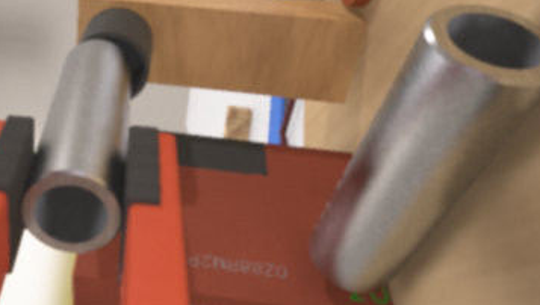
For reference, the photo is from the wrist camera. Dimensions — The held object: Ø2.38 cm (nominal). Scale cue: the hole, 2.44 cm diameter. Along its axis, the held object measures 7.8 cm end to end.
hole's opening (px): (109, 69)
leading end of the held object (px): (96, 72)
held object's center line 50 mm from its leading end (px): (82, 149)
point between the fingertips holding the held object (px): (80, 162)
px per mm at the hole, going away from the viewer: 2.6
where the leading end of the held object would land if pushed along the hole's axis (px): (98, 67)
